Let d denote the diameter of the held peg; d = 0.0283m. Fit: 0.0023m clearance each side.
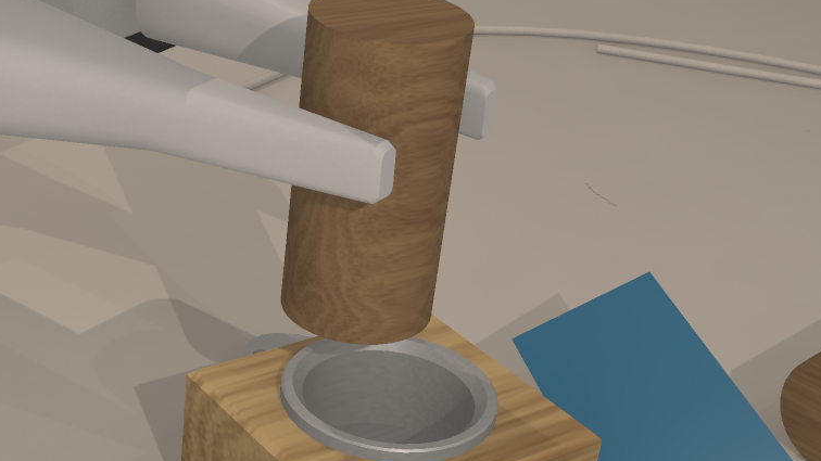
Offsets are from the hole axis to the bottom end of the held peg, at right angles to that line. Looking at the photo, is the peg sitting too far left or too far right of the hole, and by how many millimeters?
Too far left, 8.3 mm

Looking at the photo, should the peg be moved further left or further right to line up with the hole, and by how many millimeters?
Further right, 8.3 mm

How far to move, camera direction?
4.6 mm toward the camera.

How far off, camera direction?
4.6 mm too far from the camera.

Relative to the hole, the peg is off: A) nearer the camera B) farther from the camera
B
